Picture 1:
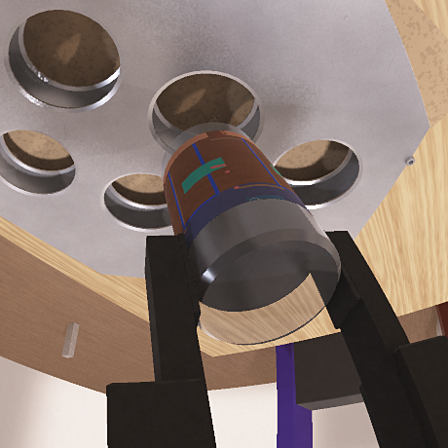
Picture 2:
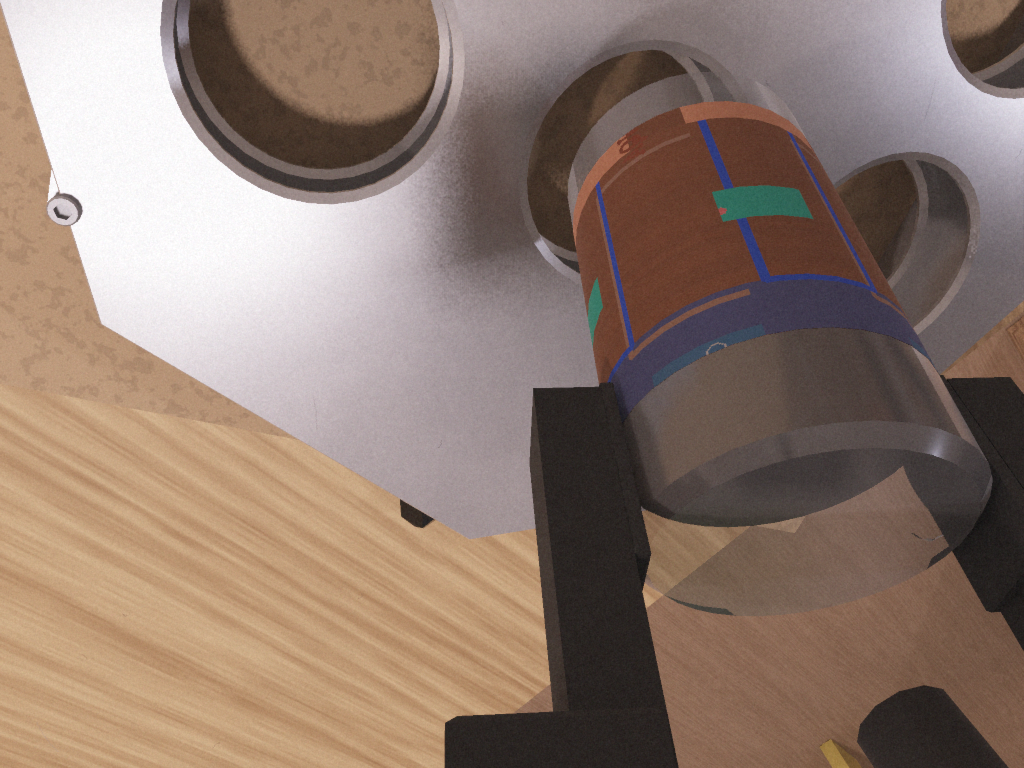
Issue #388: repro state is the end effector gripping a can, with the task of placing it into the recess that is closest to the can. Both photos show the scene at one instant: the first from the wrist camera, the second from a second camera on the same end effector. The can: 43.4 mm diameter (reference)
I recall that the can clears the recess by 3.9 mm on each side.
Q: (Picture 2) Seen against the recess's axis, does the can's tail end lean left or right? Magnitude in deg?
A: left, 9°
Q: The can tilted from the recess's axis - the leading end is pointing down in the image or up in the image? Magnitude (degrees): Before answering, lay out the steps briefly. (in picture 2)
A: Leading end at (681, 177)
50 mm back along its center line: (749, 374)
If it were straight, that would be at (831, 273)
The difference has a component of 107.7 px down in the image
At about 6.61 px/mm, that's 107.7 / 6.61 = 16.3 mm
Its tail end leans asin(16.3 / 50) = 19° that way, so its leading end points up in the image
=> up, 19°
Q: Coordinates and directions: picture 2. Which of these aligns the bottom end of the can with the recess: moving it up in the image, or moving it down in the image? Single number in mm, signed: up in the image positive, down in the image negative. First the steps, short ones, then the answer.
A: Leading end at (681, 177), recess at (641, 176)
Gap along the axis ≈ 24.9 mm
Pushed straight in, it lands at (635, 147)
Its miss has a component of 29.0 px up in the image
Scale that way ≈ 4.66 px/mm
Offset = 29.0 / 4.66 = 6.2 mm
=> -6.2
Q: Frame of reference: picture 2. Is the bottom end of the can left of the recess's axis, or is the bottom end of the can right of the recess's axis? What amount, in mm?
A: left, 1.9 mm
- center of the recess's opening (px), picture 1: (206, 121)
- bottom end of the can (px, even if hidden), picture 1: (209, 168)
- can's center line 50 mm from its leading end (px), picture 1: (243, 236)
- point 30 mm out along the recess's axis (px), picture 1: (207, 165)
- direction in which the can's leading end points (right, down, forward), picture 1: [-0.06, -0.59, 0.81]
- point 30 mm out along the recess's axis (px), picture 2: (698, 217)
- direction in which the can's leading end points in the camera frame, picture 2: [-0.05, -0.75, 0.66]
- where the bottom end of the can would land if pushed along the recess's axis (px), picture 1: (208, 132)
